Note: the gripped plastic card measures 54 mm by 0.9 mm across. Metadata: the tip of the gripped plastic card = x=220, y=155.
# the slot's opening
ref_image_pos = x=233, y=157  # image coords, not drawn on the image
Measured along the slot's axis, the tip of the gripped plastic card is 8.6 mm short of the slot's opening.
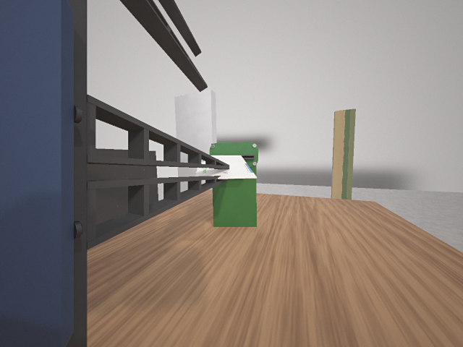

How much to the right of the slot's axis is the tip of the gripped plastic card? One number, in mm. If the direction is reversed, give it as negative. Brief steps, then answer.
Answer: Tip at x=220, y=155, slot at x=233, y=157
Gap along the axis ≈ 8.6 mm
Pushed straight in, it lands at x=221, y=155
Its miss has a component of 12.4 px left
Scale that way ≈ 0.71 px/mm
Offset = 12.4 / 0.71 = 17.5 mm
=> -17.5
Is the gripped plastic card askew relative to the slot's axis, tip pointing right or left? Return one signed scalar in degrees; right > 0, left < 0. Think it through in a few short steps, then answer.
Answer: Tip at x=220, y=155
50 mm back along its center line: x=223, y=166
If it were straight, that would be at x=216, y=155
The difference has a component of 6.1 px right
At about 0.94 px/mm, that's 6.1 / 0.94 = 6.5 mm
Its back end leans asin(6.5 / 50) = 7° that way, so its tip points left
=> -7
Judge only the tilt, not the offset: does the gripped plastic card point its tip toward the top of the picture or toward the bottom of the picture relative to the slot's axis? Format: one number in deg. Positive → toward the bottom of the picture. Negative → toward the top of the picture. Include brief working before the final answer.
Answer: Tip at x=220, y=155
50 mm back along its center line: x=223, y=166
If it were straight, that would be at x=216, y=155
The difference has a component of 11.3 px toward the bottom of the picture
At about 0.95 px/mm, that's 11.3 / 0.95 = 11.9 mm
Its back end leans asin(11.9 / 50) = 14° that way, so its tip points toward the top of the picture
=> -14
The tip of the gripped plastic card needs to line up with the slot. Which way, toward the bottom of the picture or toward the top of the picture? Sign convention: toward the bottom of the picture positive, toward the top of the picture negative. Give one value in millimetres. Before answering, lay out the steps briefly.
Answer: Tip at x=220, y=155, slot at x=233, y=157
Gap along the axis ≈ 8.6 mm
Pushed straight in, it lands at x=221, y=155
Its miss has a component of 1.4 px toward the top of the picture
Scale that way ≈ 0.71 px/mm
Offset = 1.4 / 0.71 = 2.0 mm
=> 2.0
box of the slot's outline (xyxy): [214, 155, 253, 158]
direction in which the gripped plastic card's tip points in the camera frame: [-0.08, -0.32, 0.94]
